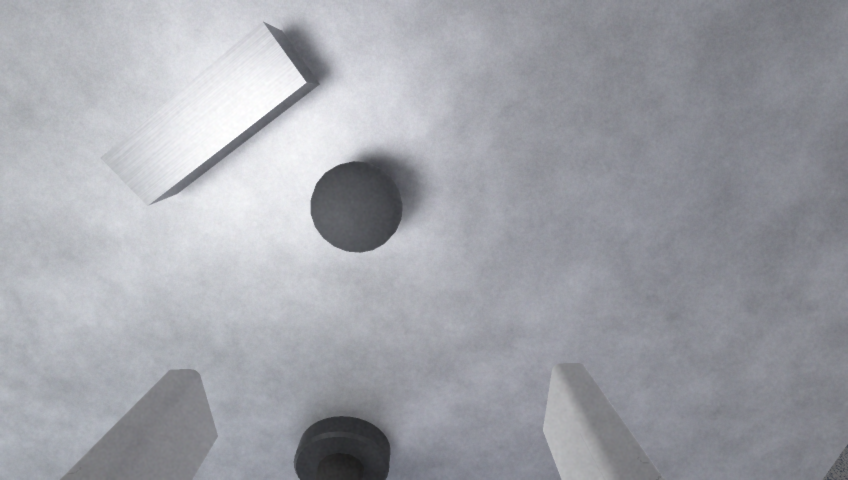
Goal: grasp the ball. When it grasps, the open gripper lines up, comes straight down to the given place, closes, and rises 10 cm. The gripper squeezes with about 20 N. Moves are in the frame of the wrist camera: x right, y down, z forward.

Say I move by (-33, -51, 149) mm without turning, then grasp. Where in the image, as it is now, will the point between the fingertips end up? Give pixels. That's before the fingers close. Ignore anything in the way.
(356, 220)

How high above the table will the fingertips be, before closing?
37 mm

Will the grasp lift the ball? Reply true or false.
true

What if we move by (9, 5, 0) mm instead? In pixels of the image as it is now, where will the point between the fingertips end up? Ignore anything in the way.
(415, 426)

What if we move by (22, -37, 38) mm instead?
(458, 243)

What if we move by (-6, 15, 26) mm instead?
(369, 415)

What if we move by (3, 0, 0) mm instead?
(393, 403)
